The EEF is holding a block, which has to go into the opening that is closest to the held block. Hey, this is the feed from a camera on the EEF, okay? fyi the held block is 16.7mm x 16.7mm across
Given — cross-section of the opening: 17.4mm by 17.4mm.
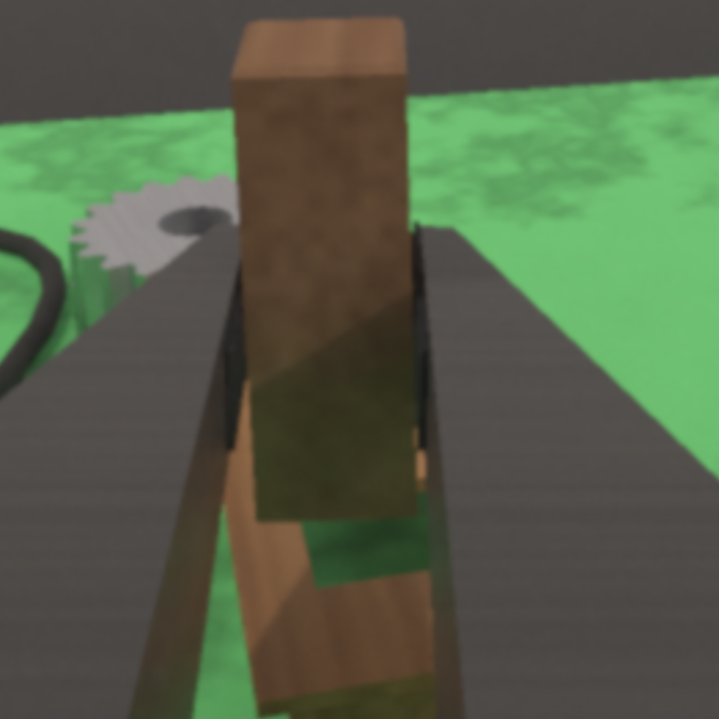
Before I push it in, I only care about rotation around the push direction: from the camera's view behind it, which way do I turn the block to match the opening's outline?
Counterclockwise
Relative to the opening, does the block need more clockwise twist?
No.
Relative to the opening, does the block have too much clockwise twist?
Yes.
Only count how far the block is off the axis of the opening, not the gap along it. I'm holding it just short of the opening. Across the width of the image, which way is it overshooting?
To the left.
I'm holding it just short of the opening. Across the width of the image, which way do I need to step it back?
To the right.
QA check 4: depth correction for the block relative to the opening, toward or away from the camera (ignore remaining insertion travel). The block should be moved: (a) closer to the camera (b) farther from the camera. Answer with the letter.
b
